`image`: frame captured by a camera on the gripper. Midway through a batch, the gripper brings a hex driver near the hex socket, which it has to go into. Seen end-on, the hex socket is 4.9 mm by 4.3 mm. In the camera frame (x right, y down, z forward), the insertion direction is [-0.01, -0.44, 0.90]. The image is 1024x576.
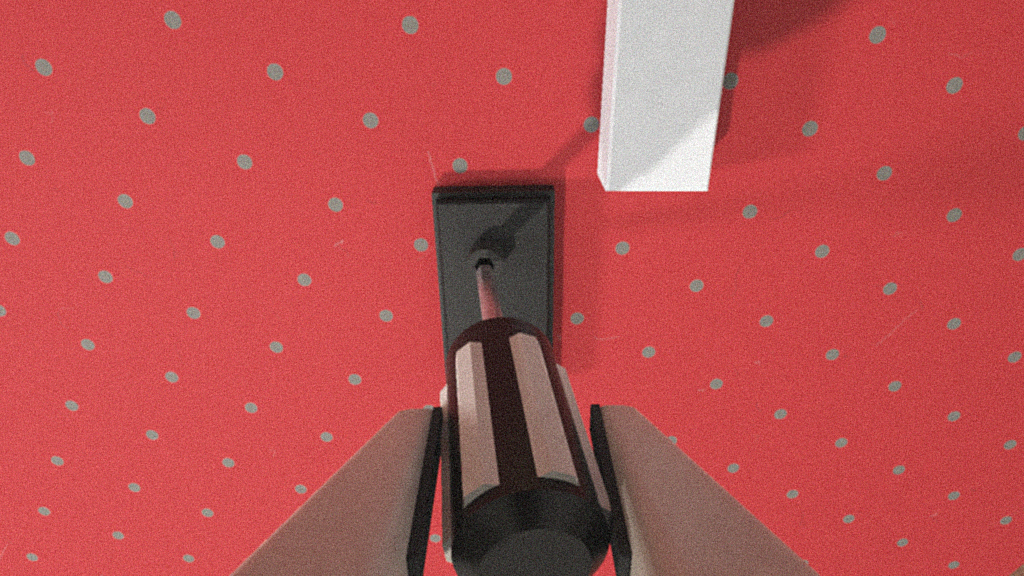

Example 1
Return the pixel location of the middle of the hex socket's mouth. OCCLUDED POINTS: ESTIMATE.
(484, 266)

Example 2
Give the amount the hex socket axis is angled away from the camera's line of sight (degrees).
24

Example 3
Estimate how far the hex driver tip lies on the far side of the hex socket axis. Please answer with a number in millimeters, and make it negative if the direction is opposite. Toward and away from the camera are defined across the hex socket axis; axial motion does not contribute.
-0.4

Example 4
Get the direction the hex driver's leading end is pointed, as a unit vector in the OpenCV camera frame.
[-0.11, -0.45, 0.88]

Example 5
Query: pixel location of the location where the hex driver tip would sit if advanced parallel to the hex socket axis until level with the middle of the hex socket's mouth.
(485, 265)

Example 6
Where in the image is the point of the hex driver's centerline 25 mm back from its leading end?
(493, 324)

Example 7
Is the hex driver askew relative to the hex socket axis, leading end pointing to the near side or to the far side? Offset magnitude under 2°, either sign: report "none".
none

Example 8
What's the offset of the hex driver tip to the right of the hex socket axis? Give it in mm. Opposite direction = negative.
+0.1

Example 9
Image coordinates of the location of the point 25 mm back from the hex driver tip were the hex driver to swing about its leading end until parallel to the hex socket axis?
(480, 322)

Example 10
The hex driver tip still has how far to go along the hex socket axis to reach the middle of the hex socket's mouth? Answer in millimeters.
4.1 mm

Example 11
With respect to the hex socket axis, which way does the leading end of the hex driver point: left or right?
left

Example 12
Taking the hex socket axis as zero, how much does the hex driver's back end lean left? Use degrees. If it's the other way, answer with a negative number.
-6
